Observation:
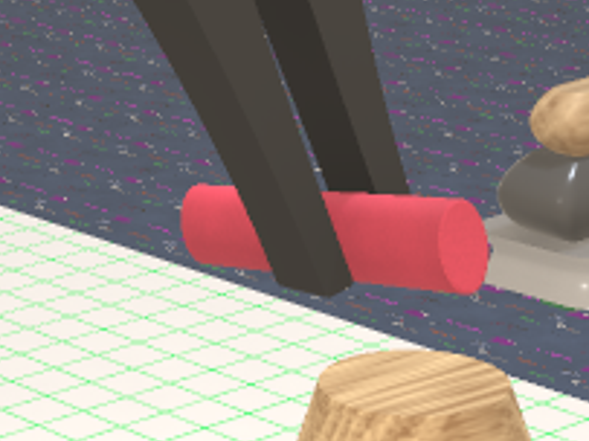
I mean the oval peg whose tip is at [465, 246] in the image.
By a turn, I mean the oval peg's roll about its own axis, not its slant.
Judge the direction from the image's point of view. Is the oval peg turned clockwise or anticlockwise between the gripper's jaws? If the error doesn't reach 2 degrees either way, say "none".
clockwise

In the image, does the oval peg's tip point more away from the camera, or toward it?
toward
